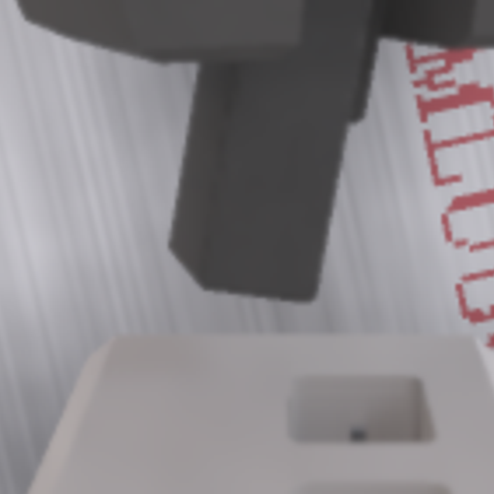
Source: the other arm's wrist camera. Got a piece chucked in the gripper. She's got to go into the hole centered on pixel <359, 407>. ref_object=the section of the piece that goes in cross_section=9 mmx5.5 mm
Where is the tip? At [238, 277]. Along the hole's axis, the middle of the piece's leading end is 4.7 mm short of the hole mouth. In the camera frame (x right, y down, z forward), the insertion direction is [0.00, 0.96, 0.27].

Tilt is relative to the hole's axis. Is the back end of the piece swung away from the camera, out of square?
Yes
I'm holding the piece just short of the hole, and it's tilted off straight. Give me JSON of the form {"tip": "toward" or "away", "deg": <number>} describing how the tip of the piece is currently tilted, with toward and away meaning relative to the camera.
{"tip": "toward", "deg": 4}
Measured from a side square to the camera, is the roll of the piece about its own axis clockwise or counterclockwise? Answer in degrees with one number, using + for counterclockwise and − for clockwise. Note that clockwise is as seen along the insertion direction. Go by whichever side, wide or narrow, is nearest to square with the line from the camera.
13
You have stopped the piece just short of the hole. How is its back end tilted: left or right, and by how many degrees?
Right, 10°
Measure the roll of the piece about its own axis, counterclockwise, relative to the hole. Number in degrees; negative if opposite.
13
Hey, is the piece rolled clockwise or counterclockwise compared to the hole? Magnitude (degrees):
Counterclockwise, 13°
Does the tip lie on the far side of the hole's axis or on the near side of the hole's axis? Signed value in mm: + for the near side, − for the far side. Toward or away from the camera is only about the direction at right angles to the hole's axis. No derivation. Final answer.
-5.0
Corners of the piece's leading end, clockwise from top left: [165, 251], [274, 266], [318, 306], [196, 290]
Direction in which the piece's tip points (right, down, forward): [-0.18, 0.96, 0.20]
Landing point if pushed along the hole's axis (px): [239, 374]
